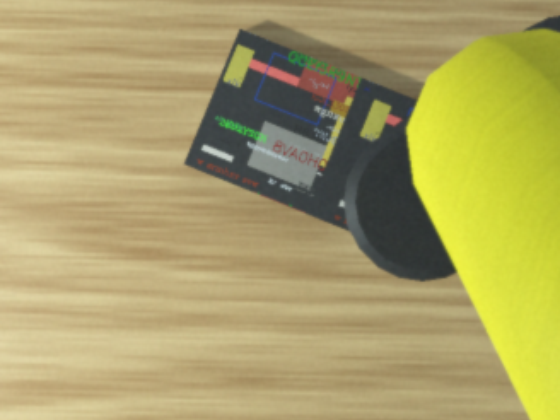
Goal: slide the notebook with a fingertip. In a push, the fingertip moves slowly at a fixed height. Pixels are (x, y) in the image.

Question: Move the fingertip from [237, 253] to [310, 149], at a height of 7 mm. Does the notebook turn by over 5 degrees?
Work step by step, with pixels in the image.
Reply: In the image, it goes mostly up.
The center of mass is at [318, 139].
The push's line passes through the center of mass.
Pushing up, through the center of mass, slides it with almost no turn.
Answer: No.
